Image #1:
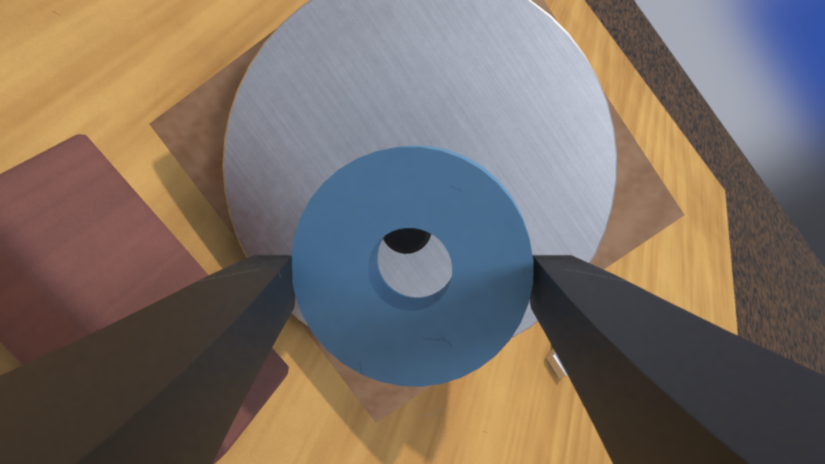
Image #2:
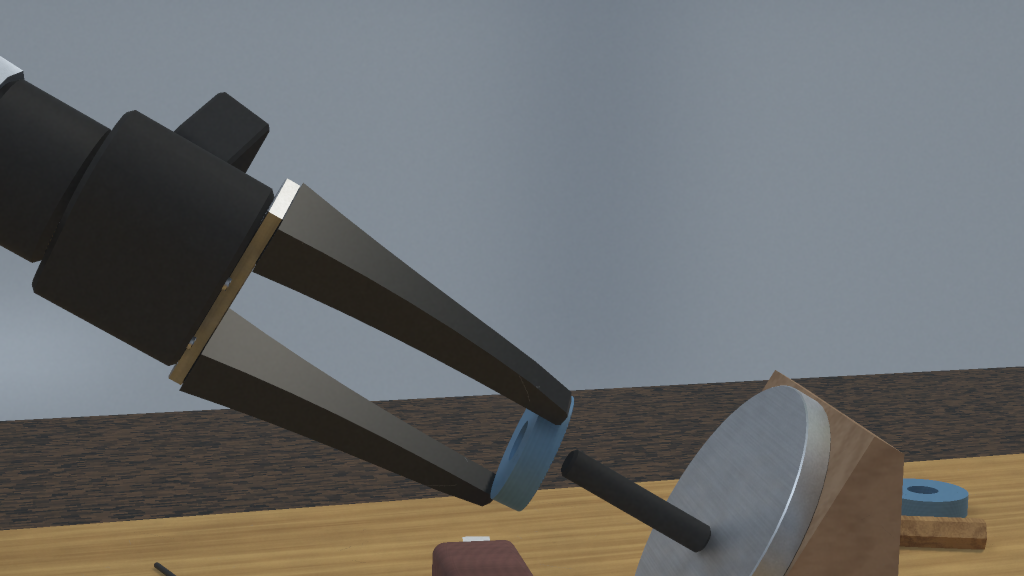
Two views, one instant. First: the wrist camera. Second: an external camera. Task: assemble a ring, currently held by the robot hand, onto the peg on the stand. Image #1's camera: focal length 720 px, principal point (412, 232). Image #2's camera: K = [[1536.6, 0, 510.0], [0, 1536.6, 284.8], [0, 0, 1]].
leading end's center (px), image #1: (416, 258)
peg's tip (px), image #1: (406, 229)
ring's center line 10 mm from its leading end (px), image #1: (410, 268)
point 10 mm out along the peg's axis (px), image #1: (405, 236)
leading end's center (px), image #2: (545, 453)
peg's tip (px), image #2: (567, 461)
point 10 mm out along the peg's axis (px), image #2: (545, 448)
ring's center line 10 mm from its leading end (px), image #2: (522, 442)
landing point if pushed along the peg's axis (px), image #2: (568, 466)
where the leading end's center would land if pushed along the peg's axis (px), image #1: (416, 250)

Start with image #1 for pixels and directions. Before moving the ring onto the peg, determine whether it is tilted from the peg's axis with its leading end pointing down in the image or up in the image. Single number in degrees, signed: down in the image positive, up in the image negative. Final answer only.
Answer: 1

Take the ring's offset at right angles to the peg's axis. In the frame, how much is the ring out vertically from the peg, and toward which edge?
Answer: 4.7 mm, toward the bottom edge

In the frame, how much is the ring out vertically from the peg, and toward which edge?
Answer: 4.7 mm, toward the bottom edge

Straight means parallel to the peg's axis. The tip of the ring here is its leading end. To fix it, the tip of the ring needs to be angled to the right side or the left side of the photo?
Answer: It needs to be angled to the left side.

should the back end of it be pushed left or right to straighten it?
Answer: right
